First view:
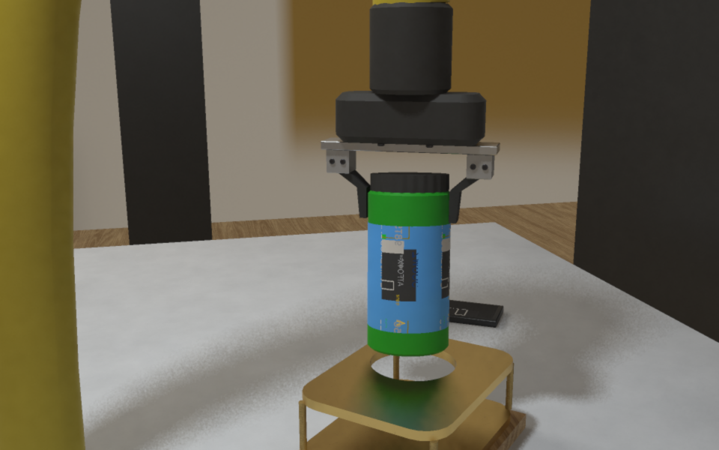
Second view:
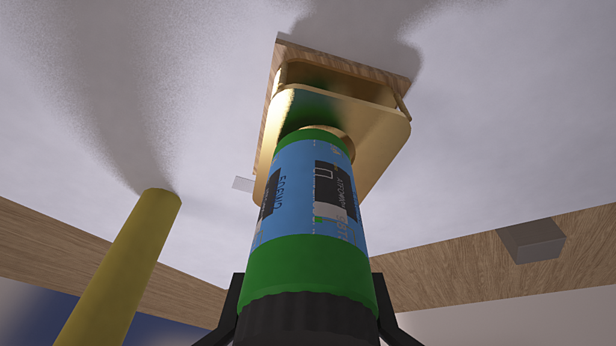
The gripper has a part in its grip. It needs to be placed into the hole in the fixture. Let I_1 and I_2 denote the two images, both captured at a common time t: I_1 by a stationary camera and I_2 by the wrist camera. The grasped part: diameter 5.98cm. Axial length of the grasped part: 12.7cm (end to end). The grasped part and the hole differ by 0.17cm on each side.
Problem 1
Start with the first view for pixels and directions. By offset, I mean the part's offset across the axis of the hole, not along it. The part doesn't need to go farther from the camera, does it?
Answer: No, it doesn't.

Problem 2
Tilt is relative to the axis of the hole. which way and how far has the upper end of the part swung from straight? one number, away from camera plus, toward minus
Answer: +7°

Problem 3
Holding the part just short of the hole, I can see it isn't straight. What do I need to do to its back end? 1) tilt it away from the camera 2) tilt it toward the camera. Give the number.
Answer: 2

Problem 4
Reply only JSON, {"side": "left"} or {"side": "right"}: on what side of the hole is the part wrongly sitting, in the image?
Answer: {"side": "left"}
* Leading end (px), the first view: [407, 345]
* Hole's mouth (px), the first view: [413, 362]
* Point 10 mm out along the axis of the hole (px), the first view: [413, 349]
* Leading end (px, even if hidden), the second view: [311, 160]
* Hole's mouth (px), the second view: [317, 156]
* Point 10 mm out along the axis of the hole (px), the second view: [317, 165]
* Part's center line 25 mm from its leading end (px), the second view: [310, 181]
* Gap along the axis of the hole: 10.1 mm
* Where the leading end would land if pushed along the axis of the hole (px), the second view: [311, 152]
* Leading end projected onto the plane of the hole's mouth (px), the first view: [407, 358]
